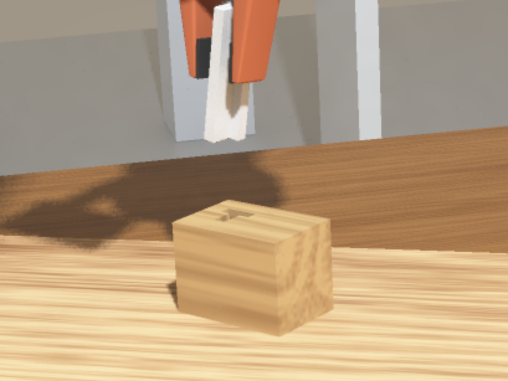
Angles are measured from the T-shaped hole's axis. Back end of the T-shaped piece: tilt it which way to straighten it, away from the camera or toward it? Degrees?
Away from the camera, 6°

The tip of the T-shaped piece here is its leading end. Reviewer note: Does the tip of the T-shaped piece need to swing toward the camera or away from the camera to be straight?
The tip needs to swing 6° toward the camera.

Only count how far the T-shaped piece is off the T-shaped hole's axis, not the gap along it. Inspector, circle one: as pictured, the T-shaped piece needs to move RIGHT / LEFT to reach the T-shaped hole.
Right

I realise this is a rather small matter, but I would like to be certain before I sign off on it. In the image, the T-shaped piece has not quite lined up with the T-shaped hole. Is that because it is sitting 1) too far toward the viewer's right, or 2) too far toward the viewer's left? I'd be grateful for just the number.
2

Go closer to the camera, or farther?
Farther.

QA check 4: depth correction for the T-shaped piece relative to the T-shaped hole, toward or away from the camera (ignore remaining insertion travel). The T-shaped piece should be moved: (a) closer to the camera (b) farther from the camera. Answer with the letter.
b

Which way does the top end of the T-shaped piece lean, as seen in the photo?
Right

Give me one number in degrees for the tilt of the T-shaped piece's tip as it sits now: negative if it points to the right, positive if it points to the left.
+8°

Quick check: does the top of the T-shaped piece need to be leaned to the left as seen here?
Yes.
